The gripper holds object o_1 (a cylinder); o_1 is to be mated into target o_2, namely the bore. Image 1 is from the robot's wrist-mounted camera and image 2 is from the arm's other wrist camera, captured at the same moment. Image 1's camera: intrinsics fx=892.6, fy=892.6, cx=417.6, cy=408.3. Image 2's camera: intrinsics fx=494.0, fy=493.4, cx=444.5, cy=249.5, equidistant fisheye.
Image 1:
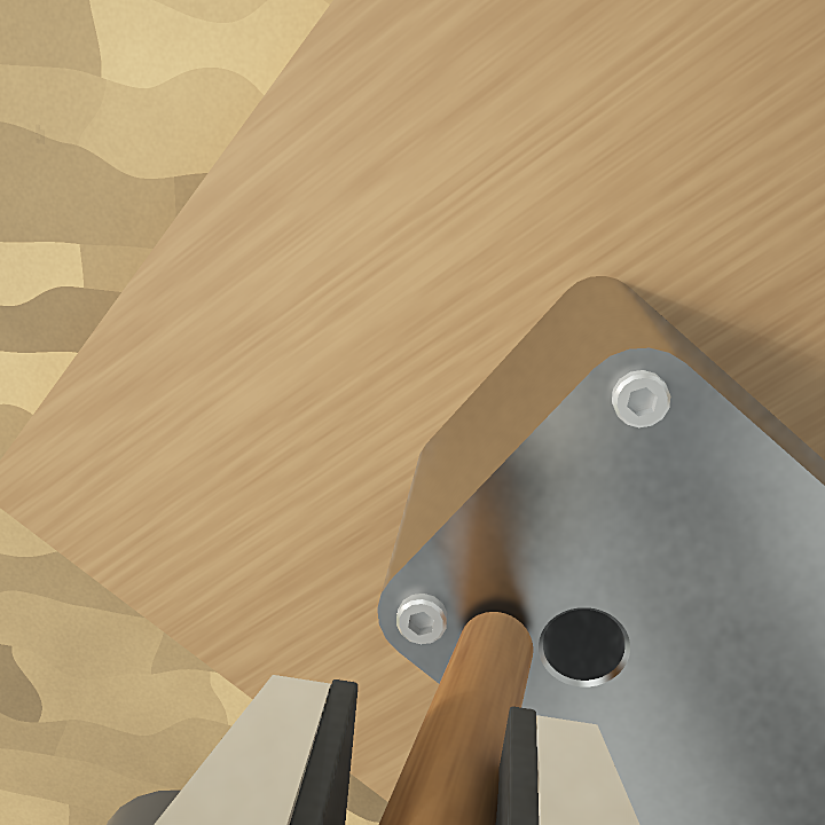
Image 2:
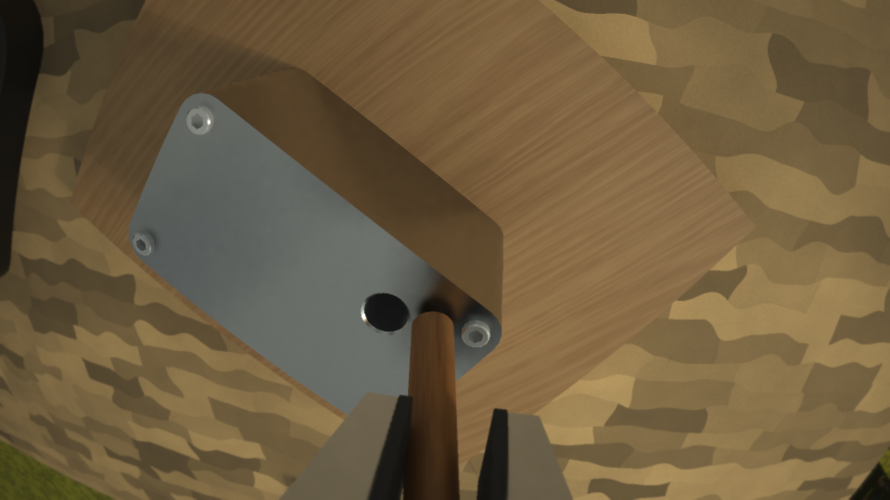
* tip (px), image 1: (496, 647)
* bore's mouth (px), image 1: (584, 647)
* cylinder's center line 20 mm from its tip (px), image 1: (466, 739)
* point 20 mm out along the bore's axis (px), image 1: (601, 770)
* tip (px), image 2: (432, 327)
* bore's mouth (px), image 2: (385, 314)
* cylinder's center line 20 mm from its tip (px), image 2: (431, 409)
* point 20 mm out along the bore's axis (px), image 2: (360, 379)
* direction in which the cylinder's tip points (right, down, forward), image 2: [-0.01, -0.56, 0.83]
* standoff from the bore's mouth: 0.0022 m
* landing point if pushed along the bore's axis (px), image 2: (434, 320)
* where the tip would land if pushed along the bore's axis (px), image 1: (496, 636)
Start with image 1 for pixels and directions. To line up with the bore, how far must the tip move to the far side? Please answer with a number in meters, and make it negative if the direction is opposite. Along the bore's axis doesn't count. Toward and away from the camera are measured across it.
0.0018
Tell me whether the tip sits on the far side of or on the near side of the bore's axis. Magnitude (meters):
0.0018 m to the near side
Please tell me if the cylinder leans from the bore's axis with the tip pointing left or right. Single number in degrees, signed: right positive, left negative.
6
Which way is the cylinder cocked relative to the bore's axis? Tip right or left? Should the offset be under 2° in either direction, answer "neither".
right
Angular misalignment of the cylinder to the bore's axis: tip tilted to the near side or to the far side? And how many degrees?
9° to the far side
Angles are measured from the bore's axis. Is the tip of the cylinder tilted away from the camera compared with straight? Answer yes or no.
yes
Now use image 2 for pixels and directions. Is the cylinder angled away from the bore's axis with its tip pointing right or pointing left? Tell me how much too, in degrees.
9° left
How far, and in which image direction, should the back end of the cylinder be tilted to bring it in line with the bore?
9° to the left
